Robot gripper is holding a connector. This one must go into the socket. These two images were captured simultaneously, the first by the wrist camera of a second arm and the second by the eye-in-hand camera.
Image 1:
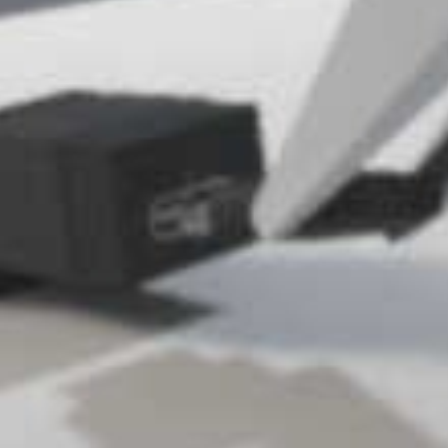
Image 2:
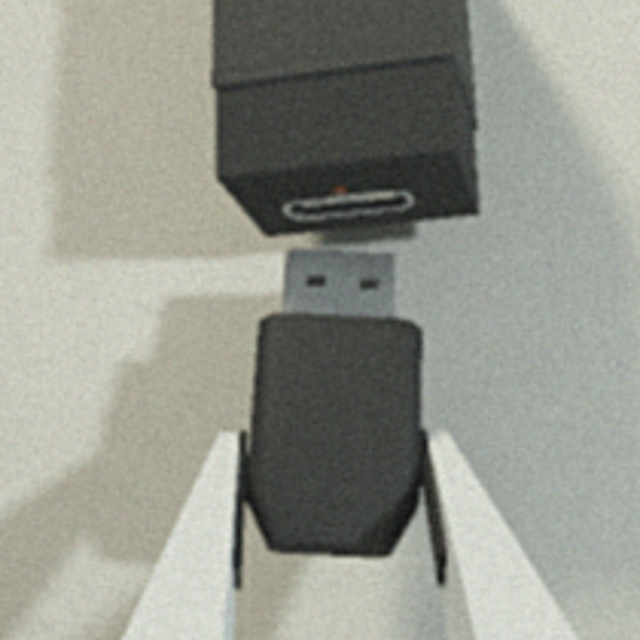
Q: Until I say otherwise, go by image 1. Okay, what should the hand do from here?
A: Tilt the connector's tail end 9.7° toward the bottom of the picture and 4.7° to the far side, pivoting on its tip. Roll it 15.3° counterclockwise, as seen from its tail end. Move the connector 1.4 mm toward the top of the picture and 0.7 mm to the far side. Then slide it straight in.
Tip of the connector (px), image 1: [219, 221]
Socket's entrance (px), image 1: [193, 208]
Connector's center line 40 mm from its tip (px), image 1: [403, 195]
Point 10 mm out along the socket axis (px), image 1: [236, 214]
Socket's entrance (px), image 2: [348, 205]
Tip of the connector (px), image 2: [343, 258]
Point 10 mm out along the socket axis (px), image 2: [350, 275]
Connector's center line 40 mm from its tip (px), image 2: [329, 549]
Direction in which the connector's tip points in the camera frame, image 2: [0.06, -0.89, 0.45]
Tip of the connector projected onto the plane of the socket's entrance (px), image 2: [341, 209]
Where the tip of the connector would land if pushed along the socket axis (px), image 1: [188, 216]

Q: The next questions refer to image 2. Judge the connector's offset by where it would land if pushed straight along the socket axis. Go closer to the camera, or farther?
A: Closer.

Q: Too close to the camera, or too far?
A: Too far.

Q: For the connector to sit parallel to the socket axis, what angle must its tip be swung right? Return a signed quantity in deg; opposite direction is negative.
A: -3.3

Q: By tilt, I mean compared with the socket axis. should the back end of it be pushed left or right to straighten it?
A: right
